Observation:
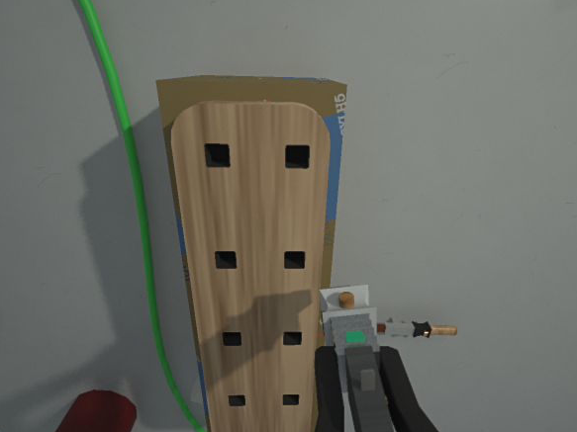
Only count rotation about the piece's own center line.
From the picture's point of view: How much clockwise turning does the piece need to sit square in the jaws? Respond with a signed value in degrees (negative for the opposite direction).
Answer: 8
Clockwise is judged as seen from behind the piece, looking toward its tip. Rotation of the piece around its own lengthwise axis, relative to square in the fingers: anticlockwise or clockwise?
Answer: anticlockwise
